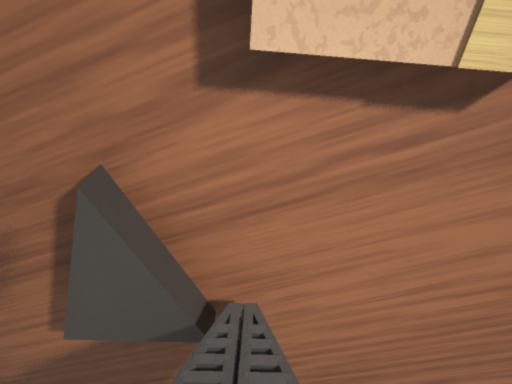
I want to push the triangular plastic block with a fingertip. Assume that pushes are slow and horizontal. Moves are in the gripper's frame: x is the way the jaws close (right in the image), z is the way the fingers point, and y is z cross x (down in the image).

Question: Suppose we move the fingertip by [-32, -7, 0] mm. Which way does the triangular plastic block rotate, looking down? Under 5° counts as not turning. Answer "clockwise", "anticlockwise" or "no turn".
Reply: clockwise

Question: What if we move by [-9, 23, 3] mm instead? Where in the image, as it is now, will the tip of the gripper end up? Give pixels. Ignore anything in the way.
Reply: [225, 337]
